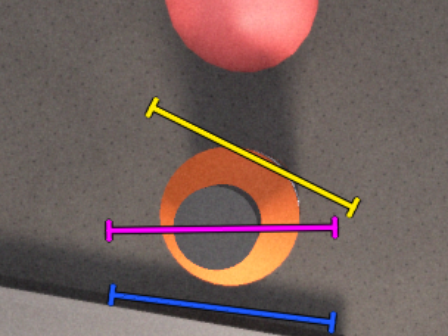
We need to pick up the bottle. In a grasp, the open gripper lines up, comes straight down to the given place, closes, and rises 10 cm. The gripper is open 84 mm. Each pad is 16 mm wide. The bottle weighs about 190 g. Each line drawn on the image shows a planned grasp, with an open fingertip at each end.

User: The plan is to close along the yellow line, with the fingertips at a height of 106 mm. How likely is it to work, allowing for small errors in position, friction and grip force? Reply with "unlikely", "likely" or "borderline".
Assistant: unlikely
